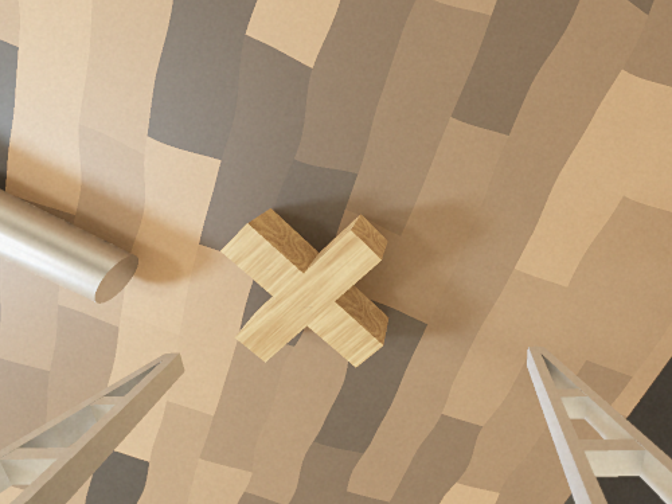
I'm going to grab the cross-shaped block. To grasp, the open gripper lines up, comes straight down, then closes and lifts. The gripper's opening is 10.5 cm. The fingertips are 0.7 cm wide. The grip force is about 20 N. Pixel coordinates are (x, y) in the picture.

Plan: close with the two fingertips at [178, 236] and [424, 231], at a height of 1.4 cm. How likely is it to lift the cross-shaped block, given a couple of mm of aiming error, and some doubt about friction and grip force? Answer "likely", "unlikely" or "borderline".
borderline
